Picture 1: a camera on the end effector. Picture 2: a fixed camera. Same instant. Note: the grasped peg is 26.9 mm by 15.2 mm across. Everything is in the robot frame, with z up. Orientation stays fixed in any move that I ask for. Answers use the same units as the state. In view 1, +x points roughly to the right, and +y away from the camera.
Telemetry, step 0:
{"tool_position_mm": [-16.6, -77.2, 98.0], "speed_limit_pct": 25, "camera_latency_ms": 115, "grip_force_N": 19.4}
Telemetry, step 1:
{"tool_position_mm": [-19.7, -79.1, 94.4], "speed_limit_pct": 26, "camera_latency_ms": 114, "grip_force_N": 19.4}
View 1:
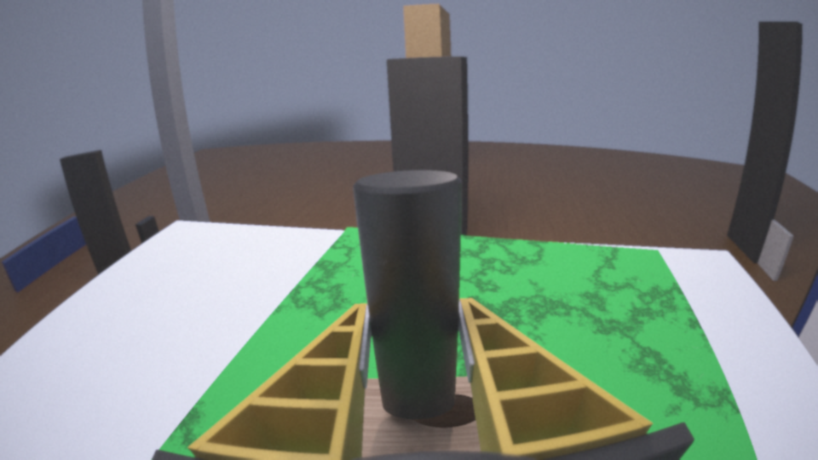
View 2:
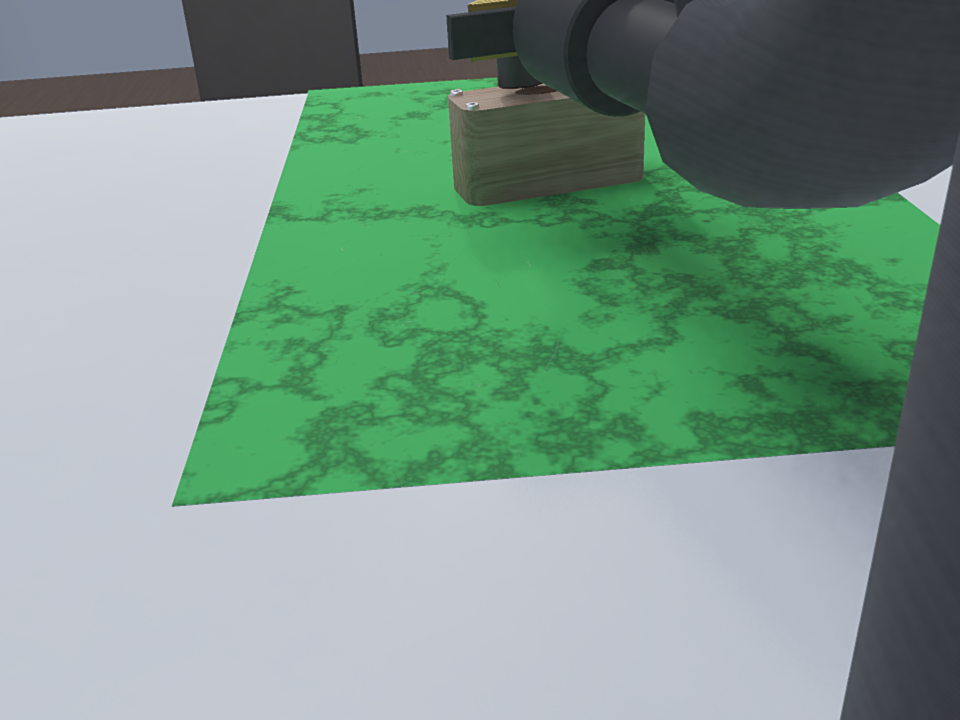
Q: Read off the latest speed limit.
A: 26%

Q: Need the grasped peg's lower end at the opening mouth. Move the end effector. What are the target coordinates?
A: [-9.5, -79.2, 90.7]
